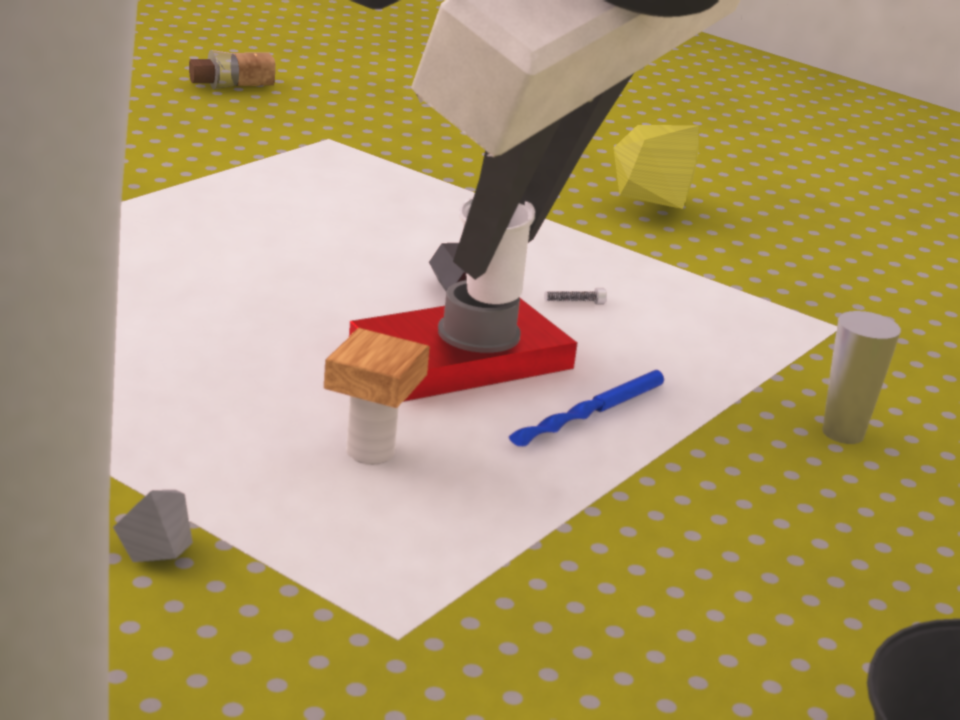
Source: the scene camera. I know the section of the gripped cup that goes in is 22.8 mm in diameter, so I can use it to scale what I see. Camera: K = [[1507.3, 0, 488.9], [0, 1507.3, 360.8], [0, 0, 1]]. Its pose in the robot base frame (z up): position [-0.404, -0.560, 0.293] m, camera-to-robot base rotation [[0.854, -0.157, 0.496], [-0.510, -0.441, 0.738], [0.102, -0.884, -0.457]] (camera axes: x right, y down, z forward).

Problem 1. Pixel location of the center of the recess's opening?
(483, 295)
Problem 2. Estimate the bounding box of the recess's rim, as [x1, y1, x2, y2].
[453, 282, 512, 308]
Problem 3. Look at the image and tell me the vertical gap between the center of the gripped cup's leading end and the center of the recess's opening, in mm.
5
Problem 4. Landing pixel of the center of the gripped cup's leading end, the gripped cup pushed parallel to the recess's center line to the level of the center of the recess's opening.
(494, 299)
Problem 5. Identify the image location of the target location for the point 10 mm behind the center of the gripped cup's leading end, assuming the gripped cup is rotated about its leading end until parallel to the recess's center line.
(497, 266)
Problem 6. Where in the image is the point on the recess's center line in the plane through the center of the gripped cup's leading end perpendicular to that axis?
(484, 284)
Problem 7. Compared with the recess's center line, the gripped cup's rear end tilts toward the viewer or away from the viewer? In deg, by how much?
8° toward
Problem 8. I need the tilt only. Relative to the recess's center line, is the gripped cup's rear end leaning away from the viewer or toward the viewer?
toward
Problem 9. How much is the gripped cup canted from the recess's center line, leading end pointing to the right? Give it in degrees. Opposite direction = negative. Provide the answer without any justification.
4
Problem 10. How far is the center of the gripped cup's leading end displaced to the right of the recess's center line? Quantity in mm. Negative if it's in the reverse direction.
5
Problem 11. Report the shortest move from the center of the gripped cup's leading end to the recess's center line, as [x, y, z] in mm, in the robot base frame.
[-2.2, 5.0, 0.0]
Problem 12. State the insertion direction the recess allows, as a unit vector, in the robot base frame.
[0.00, 0.00, -1.00]
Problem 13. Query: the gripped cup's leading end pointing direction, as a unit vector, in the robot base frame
[0.14, 0.07, -0.99]
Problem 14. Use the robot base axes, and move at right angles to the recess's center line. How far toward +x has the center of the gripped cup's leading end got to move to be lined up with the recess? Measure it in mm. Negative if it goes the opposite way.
-2
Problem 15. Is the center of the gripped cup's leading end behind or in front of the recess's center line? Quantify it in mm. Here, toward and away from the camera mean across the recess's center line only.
3 mm in front
